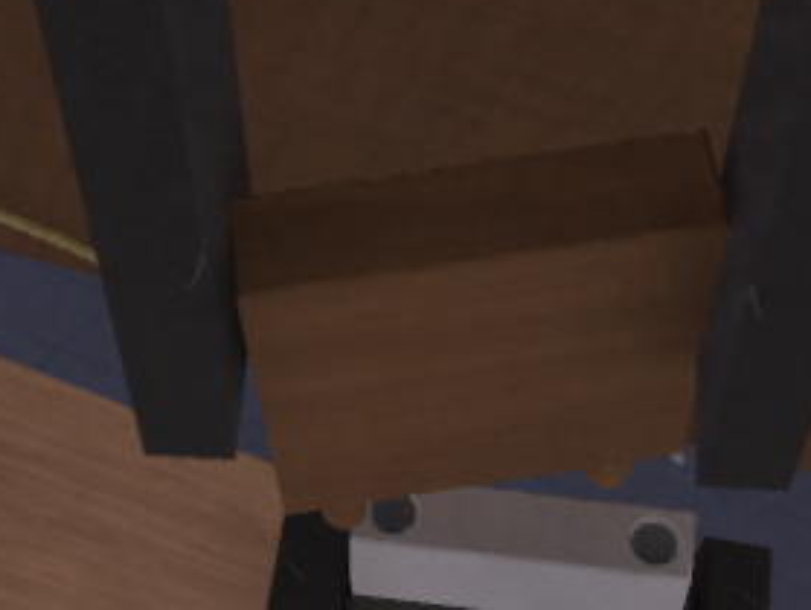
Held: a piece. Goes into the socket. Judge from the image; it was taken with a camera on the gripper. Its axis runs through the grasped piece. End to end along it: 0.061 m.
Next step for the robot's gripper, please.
Tilt the piece's rear end 6° away from the viewer, pivoting on its tip. Twist it 16° clockwise, as seen from its rear end. Move the piece 5.7 mm to the right and 1.9 mm toward the viewer. Then guide it straight in.
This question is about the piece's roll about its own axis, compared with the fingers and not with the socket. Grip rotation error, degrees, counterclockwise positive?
+12°
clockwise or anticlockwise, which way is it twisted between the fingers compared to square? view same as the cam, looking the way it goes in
anticlockwise
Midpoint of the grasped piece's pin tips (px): [476, 490]
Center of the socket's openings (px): [523, 525]
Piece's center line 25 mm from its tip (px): [476, 393]
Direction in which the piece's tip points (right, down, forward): [0.01, 0.41, 0.91]
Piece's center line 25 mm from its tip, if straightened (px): [484, 371]
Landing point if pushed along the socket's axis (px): [475, 506]
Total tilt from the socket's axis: 6°
